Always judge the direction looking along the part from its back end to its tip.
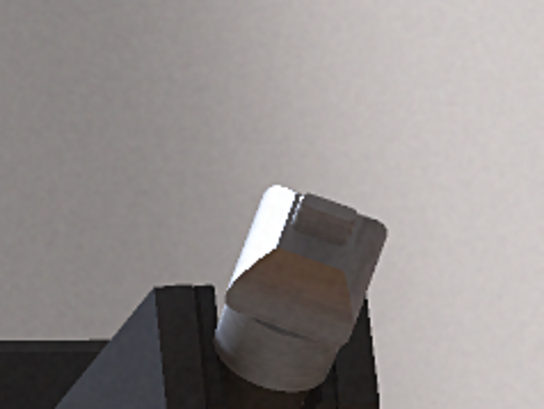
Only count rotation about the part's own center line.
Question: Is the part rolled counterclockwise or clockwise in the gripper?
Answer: counterclockwise
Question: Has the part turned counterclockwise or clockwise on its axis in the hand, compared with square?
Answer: counterclockwise
